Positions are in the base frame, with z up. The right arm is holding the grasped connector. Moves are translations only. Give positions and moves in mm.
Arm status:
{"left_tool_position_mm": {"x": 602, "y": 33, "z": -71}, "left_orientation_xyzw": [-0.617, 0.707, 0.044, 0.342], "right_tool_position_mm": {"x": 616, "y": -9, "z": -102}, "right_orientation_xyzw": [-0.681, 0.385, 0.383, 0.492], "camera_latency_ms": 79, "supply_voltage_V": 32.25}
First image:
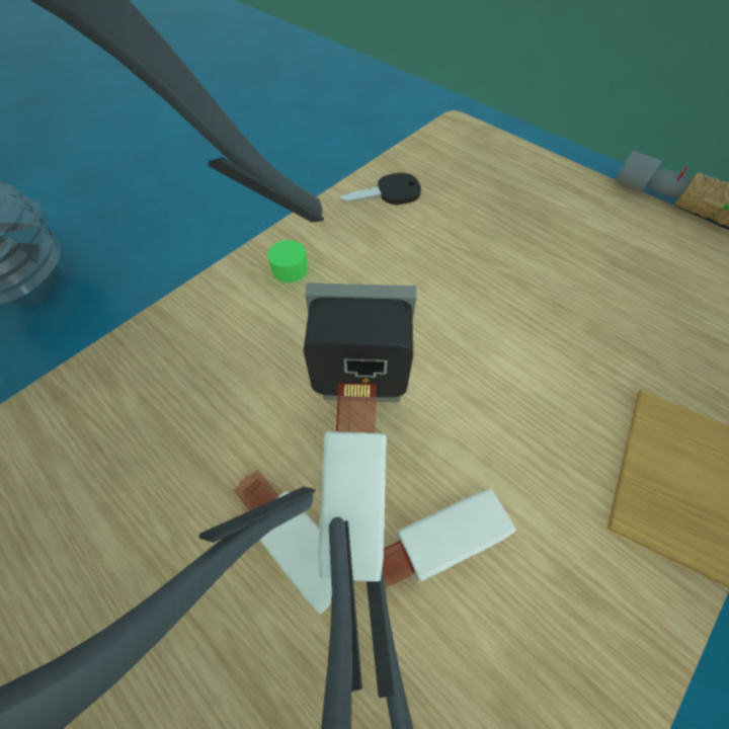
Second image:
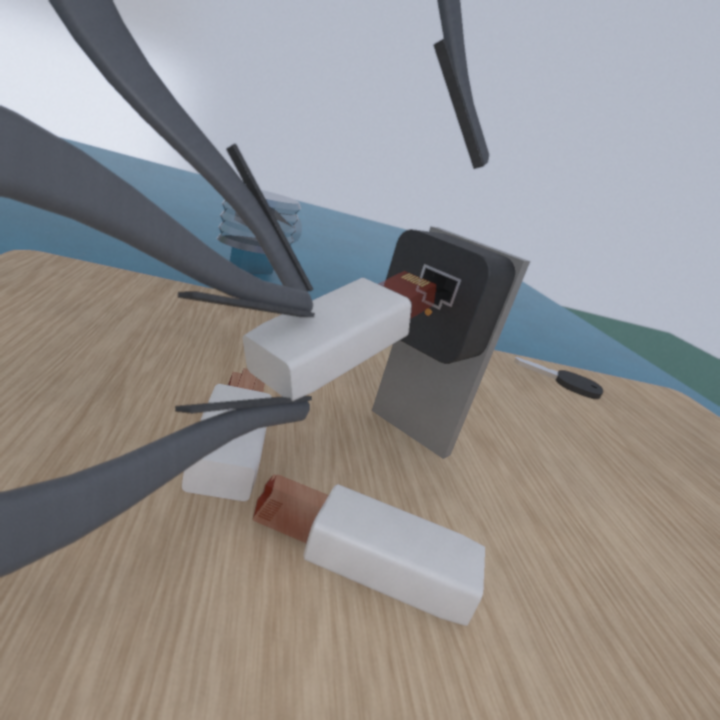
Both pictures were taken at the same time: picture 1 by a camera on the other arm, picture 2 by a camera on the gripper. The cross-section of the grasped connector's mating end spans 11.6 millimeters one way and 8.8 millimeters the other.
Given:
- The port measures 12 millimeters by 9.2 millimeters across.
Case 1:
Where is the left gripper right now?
{"x": 602, "y": 33, "z": -71}
